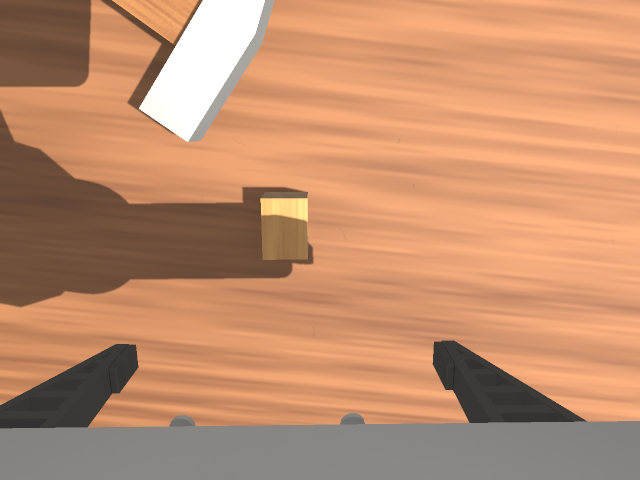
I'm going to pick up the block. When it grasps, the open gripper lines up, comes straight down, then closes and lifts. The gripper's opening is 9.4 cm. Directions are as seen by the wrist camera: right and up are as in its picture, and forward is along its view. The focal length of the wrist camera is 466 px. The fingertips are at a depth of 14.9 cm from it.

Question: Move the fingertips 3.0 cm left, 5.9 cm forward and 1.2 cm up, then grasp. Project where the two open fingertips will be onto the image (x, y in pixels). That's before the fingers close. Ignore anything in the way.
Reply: [121, 296] and [333, 294]

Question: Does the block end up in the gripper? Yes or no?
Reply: No

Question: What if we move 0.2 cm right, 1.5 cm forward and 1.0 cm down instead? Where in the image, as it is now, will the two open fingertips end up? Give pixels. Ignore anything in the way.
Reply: [161, 374] and [429, 371]

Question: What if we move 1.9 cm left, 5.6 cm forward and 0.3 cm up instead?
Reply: [143, 317] and [358, 315]

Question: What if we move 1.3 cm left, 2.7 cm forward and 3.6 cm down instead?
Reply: [130, 433] and [381, 430]
